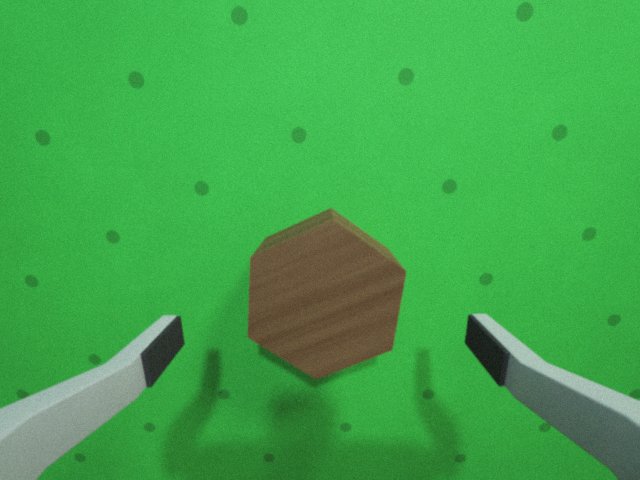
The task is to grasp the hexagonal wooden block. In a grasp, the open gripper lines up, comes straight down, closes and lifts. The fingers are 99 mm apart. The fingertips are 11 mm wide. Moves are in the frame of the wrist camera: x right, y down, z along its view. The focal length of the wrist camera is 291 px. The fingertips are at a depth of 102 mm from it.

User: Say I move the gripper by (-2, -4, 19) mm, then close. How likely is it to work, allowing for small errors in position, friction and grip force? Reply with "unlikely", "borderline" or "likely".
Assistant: borderline

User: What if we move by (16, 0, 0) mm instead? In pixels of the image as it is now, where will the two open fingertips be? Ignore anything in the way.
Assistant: (228, 329) and (511, 328)

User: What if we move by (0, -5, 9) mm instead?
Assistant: (194, 310) and (453, 309)
